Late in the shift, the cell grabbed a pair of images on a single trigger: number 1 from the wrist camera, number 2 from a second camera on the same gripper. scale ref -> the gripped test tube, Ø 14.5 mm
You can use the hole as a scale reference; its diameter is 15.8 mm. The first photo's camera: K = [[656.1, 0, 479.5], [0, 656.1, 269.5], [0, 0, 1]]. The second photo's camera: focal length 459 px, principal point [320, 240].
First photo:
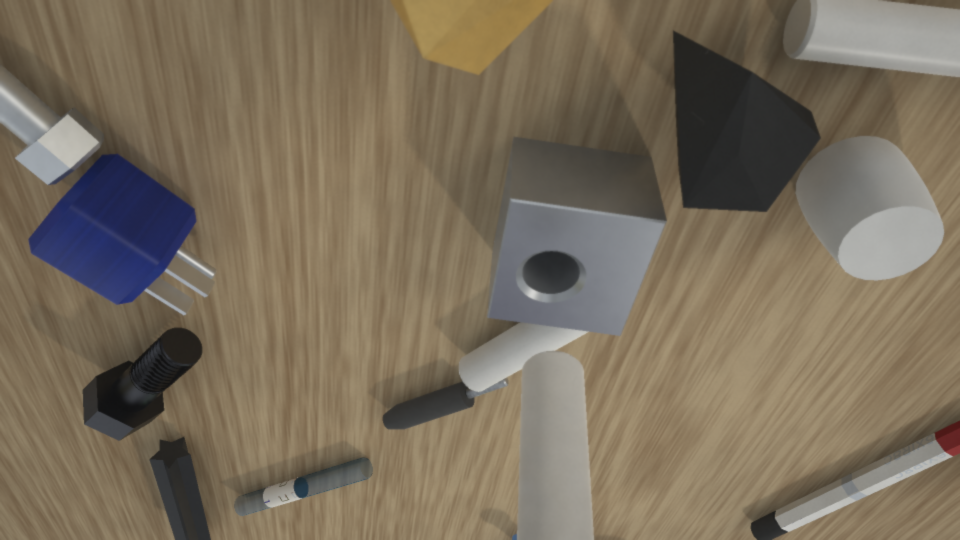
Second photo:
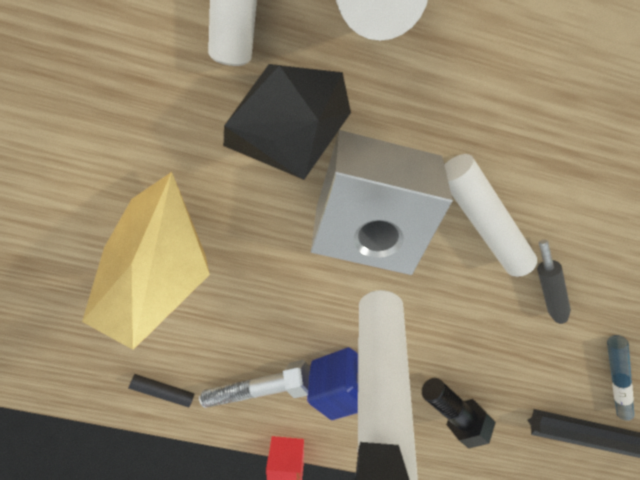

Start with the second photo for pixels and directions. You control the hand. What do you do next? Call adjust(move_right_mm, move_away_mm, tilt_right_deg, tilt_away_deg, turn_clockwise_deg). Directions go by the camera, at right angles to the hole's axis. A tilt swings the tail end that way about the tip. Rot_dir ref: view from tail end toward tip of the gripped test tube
adjust(-0.1, -0.1, 0, 0, 0)
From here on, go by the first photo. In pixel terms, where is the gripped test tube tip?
[552, 369]
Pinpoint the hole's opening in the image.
[551, 277]
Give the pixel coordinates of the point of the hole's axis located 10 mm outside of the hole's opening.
[551, 303]
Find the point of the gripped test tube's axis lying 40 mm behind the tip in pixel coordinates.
[555, 531]
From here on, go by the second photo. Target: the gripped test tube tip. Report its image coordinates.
[380, 303]
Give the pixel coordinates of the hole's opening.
[378, 239]
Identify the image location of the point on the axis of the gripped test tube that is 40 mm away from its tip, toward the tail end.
[385, 417]
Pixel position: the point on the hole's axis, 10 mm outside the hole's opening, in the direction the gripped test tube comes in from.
[379, 257]
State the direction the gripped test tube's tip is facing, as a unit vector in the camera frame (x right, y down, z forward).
[0.07, -0.66, 0.74]
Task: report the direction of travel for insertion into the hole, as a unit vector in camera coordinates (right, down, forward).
[0.07, -0.66, 0.75]
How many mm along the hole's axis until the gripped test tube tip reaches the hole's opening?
32.3 mm
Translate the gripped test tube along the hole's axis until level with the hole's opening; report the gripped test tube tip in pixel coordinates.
[378, 239]
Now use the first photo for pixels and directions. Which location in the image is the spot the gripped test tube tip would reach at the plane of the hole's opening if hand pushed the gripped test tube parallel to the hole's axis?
[550, 277]
